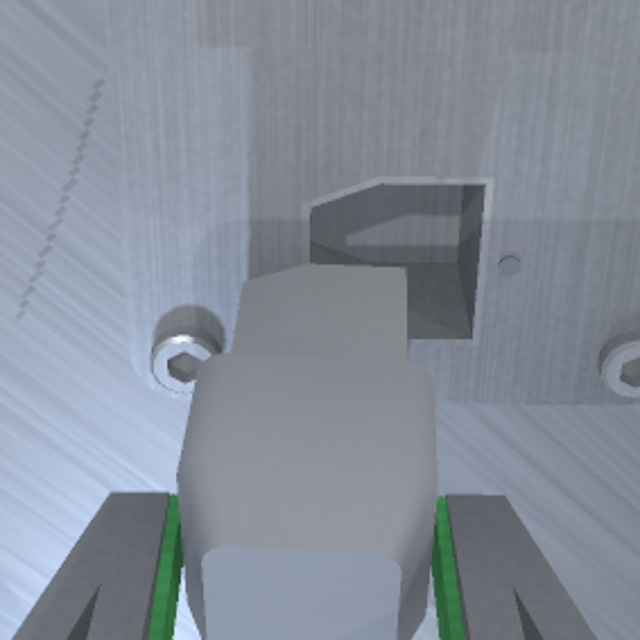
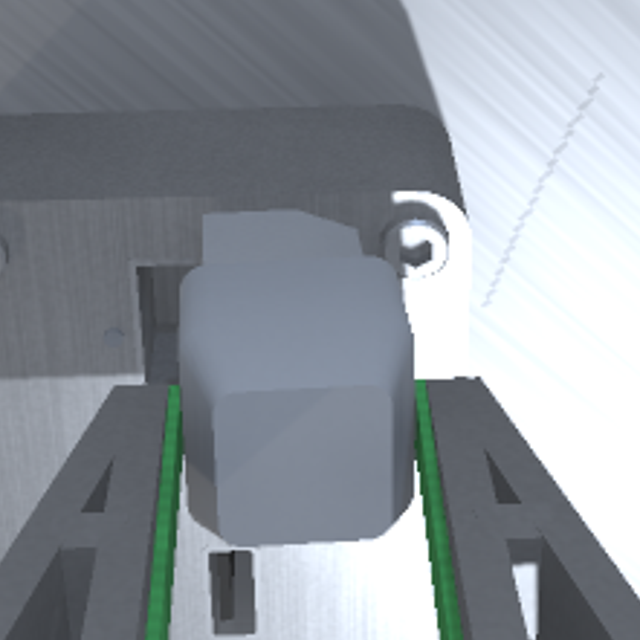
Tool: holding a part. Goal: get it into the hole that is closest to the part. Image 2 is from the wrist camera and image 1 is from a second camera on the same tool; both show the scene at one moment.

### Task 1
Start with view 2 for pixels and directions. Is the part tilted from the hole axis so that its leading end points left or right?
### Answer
left
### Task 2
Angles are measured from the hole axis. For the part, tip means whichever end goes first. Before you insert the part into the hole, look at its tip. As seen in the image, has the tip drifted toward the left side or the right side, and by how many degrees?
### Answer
The left side, 3 degrees
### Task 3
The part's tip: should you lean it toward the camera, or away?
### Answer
toward
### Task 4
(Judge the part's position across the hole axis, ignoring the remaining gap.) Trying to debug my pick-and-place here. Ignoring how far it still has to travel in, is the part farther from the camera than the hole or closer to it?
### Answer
Closer
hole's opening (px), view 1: (394, 263)
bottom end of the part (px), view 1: (323, 329)
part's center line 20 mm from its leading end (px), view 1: (310, 495)
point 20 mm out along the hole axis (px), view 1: (408, 400)
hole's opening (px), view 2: (219, 334)
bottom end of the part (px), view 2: (281, 283)
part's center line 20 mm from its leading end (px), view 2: (295, 392)
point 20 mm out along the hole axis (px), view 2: (212, 468)
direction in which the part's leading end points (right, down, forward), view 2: [-0.05, -0.34, 0.94]
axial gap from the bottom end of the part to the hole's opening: 1 mm
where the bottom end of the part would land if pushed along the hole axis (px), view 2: (281, 276)
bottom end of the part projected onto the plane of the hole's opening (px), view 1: (323, 323)
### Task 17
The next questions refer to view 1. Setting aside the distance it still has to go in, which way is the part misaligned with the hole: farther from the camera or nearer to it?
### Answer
Farther
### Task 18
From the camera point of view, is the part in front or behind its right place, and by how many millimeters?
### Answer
Behind, 6 mm
